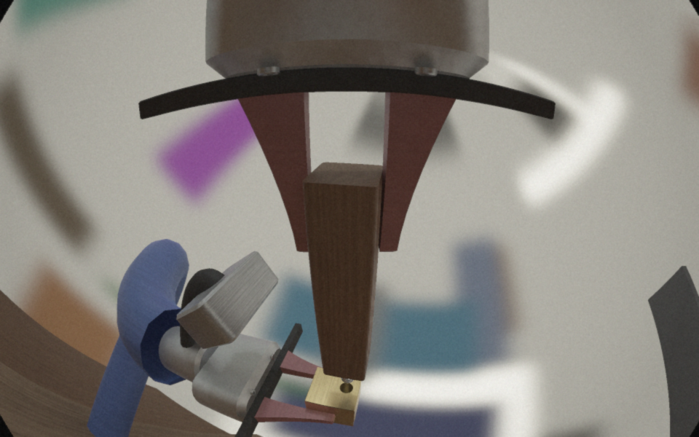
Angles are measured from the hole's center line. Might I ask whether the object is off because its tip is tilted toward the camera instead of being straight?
No
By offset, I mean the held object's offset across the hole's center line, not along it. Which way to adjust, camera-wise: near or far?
Far.
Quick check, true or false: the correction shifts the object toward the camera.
False
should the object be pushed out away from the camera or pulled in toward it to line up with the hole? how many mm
pushed out away from the camera, 2.3 mm
